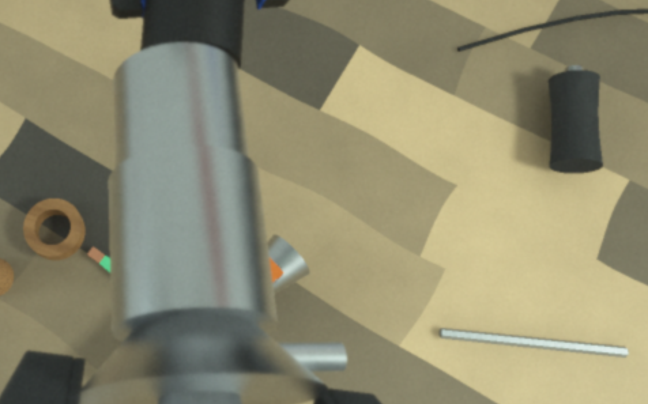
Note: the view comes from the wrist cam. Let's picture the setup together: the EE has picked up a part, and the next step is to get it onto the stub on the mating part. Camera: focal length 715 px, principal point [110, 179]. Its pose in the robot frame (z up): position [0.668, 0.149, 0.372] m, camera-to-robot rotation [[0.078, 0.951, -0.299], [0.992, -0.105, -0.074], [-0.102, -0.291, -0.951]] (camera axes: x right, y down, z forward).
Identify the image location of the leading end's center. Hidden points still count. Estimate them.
[175, 79]
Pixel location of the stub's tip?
[189, 63]
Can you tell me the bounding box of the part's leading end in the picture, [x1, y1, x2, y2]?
[113, 41, 238, 112]
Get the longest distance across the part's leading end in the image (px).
126 px
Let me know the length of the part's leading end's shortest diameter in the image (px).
70 px
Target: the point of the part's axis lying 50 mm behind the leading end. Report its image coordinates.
[192, 308]
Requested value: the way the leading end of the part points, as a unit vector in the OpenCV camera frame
[-0.02, -0.90, 0.44]
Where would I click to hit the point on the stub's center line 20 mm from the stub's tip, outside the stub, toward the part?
[183, 149]
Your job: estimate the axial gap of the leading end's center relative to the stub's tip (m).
0.0056 m
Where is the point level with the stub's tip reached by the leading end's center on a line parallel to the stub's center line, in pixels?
[177, 55]
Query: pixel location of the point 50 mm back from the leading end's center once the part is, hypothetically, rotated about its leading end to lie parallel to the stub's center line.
[157, 316]
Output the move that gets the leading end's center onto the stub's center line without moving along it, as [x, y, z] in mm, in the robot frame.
[0.4, 2.7, -3.7]
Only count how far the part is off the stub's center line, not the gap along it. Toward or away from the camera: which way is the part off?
Toward the camera
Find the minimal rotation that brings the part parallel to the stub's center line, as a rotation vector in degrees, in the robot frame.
[2, 11, -8]
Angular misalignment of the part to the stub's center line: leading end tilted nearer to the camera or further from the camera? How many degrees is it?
further, 11°
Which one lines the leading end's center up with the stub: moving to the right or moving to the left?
right
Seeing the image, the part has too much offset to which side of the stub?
The left
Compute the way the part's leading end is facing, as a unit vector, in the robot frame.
[-0.99, 0.04, -0.15]
